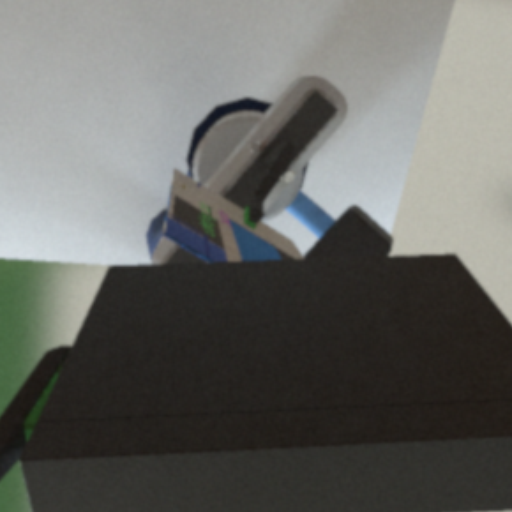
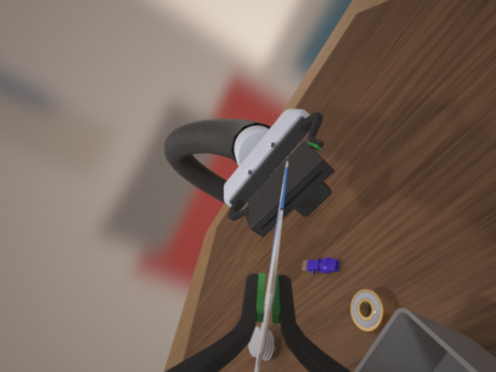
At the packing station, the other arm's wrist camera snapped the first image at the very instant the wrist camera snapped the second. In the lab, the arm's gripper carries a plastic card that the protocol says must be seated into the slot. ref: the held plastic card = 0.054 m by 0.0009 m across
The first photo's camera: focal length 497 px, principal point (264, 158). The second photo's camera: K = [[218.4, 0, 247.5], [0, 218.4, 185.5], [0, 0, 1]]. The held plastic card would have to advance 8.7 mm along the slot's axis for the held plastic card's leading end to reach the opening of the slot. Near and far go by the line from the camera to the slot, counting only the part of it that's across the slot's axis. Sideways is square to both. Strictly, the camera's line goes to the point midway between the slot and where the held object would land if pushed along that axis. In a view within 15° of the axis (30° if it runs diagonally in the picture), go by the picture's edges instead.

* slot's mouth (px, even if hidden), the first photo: (284, 286)
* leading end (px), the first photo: (271, 296)
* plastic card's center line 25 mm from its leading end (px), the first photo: (255, 258)
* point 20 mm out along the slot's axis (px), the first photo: (277, 236)
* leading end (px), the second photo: (280, 204)
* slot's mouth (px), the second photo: (289, 202)
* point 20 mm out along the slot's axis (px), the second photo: (296, 220)
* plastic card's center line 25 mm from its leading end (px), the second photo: (277, 228)
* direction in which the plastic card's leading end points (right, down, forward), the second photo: [0.20, -0.40, 0.90]
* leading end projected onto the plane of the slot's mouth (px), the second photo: (278, 197)
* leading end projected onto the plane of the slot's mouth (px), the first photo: (274, 322)

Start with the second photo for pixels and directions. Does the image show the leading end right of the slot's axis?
no

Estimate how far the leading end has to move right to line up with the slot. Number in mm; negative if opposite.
6

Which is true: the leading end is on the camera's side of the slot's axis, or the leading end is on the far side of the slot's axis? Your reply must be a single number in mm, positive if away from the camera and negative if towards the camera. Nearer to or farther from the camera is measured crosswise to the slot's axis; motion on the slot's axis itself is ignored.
-6

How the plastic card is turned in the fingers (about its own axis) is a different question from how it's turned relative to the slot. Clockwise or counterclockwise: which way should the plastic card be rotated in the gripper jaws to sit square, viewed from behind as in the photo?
Counterclockwise

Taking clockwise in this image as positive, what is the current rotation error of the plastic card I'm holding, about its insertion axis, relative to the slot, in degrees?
-35.6°

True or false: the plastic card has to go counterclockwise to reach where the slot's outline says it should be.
False.

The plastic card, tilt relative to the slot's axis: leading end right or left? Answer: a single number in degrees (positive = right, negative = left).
11.1

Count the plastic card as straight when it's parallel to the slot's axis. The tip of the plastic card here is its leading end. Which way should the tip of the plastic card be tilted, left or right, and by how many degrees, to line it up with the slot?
Left, 11.1 degrees

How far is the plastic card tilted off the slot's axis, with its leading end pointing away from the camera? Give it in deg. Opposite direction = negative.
6.8

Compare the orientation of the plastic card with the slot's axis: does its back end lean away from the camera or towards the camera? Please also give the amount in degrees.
6.8° towards
